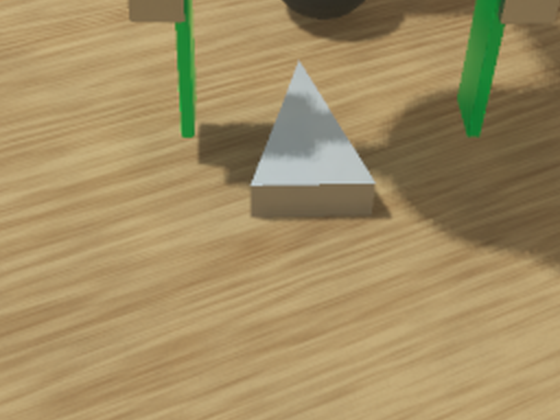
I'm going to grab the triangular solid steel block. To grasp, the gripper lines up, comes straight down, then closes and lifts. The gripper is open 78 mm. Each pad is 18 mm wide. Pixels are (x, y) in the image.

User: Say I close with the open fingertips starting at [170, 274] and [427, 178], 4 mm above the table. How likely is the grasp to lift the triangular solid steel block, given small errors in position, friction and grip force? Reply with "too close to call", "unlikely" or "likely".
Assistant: too close to call
